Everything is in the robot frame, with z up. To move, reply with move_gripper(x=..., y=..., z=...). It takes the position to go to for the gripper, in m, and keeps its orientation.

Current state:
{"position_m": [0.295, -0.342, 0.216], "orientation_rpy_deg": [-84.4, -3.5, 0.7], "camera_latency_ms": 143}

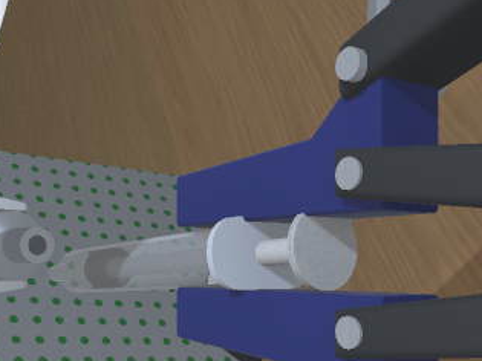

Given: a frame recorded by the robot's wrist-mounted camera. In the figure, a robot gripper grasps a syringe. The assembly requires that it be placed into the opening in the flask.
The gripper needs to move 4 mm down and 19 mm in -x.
move_gripper(x=0.276, y=-0.342, z=0.212)
